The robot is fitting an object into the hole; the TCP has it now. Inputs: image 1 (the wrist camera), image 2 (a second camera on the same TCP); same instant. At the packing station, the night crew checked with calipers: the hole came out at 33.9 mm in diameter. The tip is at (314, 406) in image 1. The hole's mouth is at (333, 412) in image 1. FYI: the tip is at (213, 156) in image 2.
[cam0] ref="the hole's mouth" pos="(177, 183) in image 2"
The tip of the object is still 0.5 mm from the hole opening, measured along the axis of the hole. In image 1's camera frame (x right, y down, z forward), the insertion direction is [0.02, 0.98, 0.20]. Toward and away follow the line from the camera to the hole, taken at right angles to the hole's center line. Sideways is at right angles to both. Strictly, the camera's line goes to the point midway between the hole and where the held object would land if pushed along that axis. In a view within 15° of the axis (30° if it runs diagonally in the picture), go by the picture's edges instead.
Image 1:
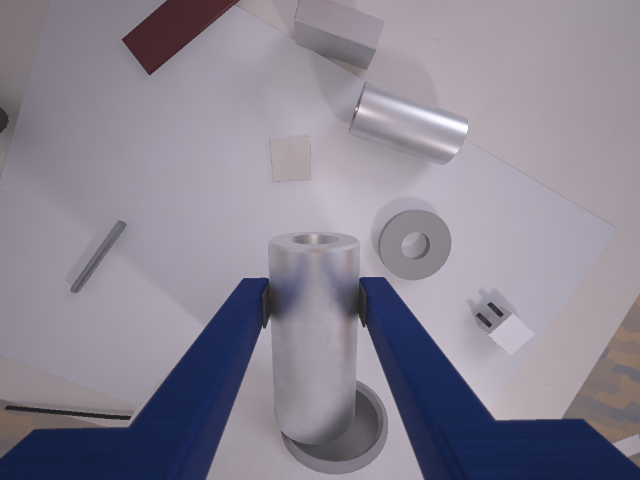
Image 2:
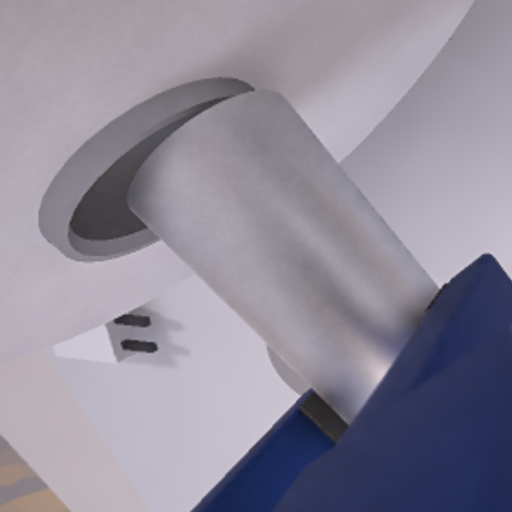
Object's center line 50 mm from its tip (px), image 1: (314, 285)
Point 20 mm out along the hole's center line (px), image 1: (332, 366)
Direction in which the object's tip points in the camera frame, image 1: [0.00, 0.98, 0.20]
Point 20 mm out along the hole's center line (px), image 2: (270, 277)
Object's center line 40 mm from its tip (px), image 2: (377, 338)
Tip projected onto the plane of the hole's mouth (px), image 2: (210, 153)
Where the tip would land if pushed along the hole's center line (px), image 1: (314, 407)

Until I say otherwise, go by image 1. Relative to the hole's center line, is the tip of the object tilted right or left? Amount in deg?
Left, 1.3 degrees

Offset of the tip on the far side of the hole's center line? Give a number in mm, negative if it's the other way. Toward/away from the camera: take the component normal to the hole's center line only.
2

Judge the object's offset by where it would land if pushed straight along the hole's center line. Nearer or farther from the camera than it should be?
farther

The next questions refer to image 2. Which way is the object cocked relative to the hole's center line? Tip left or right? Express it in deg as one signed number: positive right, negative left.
1.2

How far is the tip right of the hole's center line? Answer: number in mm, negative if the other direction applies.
7

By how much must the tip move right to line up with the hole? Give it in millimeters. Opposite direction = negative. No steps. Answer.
-7
